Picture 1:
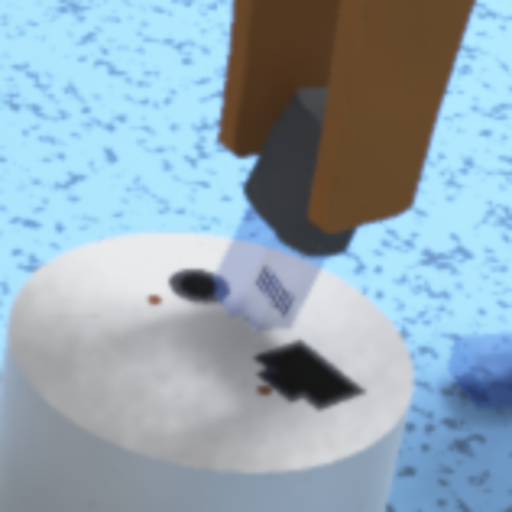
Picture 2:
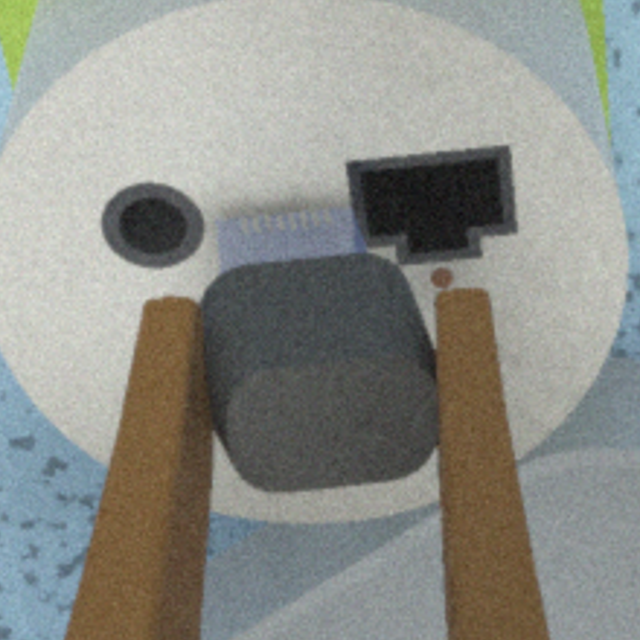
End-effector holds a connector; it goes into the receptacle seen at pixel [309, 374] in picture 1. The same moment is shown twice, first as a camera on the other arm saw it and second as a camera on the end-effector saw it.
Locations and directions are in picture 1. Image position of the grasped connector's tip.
(251, 304)
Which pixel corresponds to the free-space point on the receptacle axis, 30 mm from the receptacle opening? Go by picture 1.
(347, 192)
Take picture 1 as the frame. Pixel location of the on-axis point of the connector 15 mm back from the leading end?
(293, 221)
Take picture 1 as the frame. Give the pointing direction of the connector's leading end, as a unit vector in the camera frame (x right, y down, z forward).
[-0.39, 0.81, 0.43]
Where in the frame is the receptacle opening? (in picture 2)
(432, 197)
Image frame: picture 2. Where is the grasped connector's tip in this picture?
(286, 248)
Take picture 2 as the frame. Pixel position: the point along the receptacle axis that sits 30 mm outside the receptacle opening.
(445, 417)
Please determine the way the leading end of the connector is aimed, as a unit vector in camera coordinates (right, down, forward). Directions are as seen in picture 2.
[-0.16, -0.43, 0.89]
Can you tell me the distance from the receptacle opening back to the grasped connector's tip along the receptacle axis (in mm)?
4.2
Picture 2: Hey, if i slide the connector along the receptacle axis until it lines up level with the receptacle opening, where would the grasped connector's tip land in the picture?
(287, 220)
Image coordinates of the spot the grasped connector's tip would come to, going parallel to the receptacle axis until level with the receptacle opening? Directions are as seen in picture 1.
(246, 329)
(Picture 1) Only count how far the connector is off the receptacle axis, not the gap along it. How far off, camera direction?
8.1 mm too far from the camera.
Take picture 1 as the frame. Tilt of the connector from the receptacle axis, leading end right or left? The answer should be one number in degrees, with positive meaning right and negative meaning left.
-13.7
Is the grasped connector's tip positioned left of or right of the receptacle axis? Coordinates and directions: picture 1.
left
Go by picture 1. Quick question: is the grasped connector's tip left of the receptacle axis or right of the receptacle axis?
left
